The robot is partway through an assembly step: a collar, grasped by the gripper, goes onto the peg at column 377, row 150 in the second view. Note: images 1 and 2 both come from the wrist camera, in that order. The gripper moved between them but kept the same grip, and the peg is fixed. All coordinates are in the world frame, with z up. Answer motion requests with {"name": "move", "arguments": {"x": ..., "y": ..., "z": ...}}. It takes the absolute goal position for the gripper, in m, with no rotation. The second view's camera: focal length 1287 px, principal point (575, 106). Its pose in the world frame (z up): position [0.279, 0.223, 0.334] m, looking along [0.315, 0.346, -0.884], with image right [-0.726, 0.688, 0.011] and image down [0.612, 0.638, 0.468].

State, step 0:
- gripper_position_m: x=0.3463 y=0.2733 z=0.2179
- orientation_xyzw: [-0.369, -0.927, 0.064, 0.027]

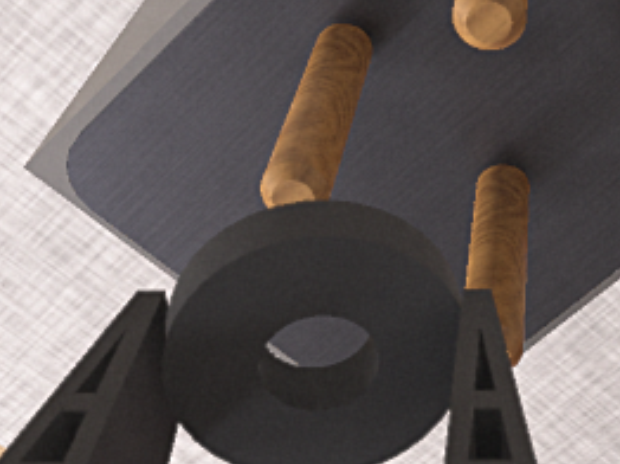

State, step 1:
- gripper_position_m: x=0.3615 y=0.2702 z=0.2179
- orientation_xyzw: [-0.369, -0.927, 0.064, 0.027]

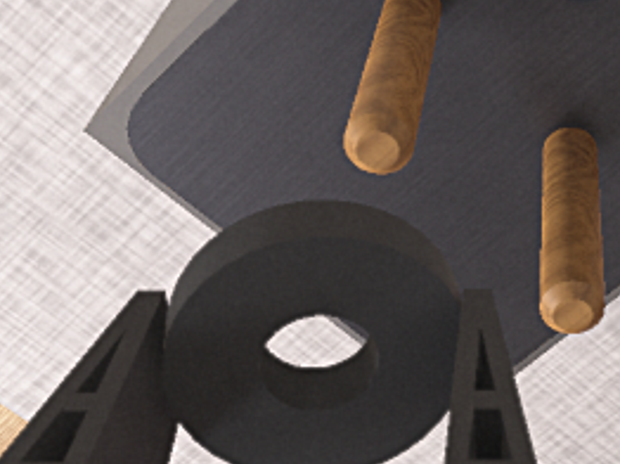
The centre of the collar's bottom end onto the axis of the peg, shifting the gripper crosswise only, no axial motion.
{"name": "move", "arguments": {"x": 0.3634, "y": 0.2735, "z": 0.2179}}
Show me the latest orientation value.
[-0.369, -0.927, 0.064, 0.027]
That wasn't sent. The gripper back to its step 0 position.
{"name": "move", "arguments": {"x": 0.3463, "y": 0.2733, "z": 0.2179}}
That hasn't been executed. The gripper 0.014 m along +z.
{"name": "move", "arguments": {"x": 0.3615, "y": 0.2702, "z": 0.2319}}
